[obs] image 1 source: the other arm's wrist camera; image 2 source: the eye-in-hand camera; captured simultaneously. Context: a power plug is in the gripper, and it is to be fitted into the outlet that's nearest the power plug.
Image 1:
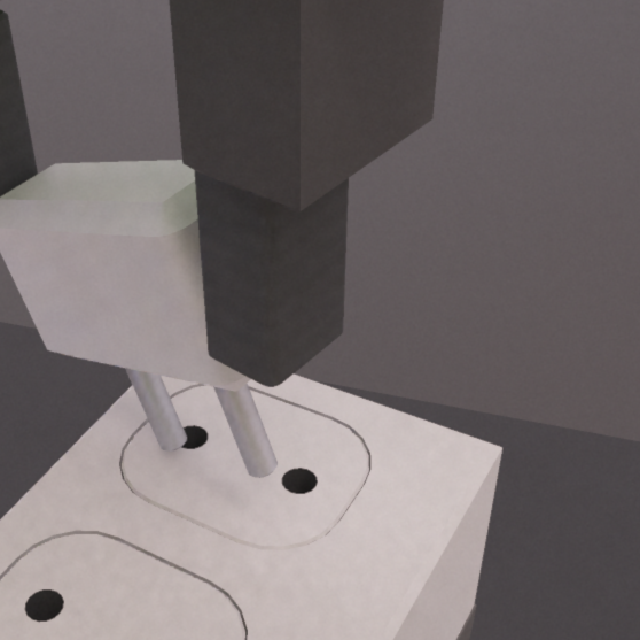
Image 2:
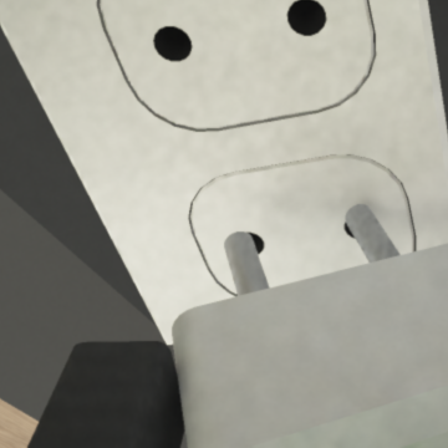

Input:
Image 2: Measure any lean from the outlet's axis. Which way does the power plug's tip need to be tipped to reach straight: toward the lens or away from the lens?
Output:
Toward the lens, by 6°.
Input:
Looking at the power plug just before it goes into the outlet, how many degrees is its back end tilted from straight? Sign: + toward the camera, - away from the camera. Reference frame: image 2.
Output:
+6°
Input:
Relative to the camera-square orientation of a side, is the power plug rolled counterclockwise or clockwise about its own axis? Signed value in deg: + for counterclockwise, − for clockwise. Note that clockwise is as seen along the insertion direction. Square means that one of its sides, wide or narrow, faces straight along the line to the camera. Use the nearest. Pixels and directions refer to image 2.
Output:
-16
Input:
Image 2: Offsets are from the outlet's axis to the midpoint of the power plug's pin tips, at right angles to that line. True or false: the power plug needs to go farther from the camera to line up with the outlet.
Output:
True
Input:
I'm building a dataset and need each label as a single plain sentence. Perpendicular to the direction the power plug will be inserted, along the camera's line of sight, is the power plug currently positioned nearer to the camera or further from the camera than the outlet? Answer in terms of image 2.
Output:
It is positioned nearer to the camera.
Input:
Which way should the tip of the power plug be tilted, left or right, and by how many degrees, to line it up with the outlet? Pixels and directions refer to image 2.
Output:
Right, 19 degrees
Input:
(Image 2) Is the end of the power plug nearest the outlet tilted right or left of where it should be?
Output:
left
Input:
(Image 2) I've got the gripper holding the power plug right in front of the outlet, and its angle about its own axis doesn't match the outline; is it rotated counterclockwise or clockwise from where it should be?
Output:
It's rotated 10° clockwise from where it should be.
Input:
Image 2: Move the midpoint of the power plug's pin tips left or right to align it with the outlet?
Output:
right
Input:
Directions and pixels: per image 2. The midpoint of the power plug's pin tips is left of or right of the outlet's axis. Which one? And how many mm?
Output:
1 mm left
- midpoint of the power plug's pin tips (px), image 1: (217, 456)
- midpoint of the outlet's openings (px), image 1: (244, 458)
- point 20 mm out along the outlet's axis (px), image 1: (238, 357)
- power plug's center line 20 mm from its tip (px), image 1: (169, 341)
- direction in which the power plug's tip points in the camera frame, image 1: [0.34, 0.82, 0.45]
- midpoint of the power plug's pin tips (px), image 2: (299, 227)
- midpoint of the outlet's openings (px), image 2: (303, 235)
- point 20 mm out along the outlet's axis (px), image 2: (293, 328)
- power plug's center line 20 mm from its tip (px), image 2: (339, 314)
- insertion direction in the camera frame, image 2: [0.02, -0.54, 0.84]
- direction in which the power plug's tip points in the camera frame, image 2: [-0.32, -0.46, 0.83]
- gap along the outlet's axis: 5 mm
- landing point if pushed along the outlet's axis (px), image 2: (301, 207)
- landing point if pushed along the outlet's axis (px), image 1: (218, 480)
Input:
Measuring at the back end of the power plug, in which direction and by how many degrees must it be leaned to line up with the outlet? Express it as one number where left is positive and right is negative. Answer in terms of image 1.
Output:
-16°
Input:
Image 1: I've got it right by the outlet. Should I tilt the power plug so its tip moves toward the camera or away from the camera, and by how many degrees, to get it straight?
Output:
Tip away from the camera, 12°
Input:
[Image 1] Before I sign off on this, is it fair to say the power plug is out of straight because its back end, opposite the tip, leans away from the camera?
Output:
Yes
